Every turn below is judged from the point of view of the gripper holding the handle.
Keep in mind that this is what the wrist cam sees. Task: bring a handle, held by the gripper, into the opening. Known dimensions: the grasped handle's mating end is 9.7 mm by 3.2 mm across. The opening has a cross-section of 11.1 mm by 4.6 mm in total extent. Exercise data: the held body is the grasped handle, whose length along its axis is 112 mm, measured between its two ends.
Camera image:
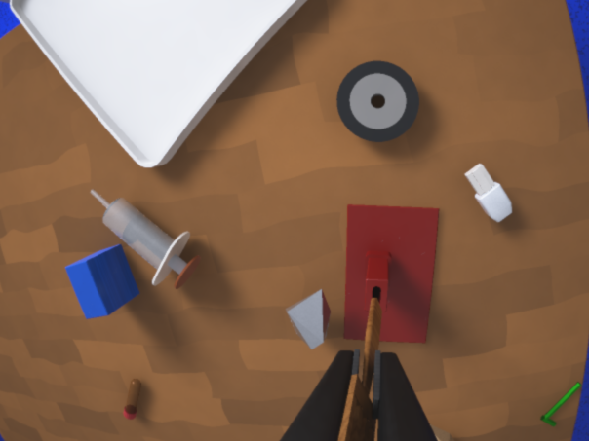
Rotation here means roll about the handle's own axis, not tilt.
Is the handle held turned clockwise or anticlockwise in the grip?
Anticlockwise
